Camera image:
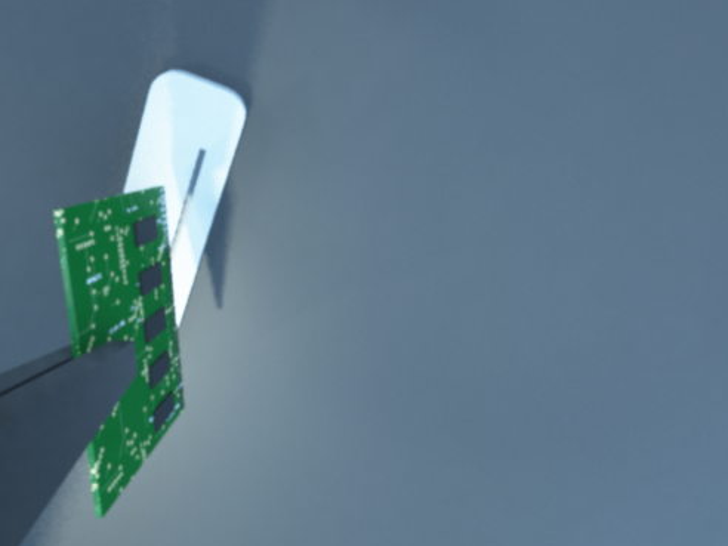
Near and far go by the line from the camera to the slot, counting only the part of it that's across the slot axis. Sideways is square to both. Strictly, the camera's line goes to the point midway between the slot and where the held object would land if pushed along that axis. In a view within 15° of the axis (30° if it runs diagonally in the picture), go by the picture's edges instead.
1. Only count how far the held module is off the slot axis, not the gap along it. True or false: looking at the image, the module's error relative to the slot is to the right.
True
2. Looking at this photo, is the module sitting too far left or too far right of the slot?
It's sitting too far right.
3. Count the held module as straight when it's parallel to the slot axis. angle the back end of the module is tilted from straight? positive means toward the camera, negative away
+6.4°
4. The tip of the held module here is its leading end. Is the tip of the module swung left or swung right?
It's swung right.
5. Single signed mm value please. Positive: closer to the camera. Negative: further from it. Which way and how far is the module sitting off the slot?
-9.0
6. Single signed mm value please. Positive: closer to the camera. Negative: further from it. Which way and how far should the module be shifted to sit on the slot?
9.0
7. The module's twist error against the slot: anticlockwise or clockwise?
The twist error is anticlockwise.
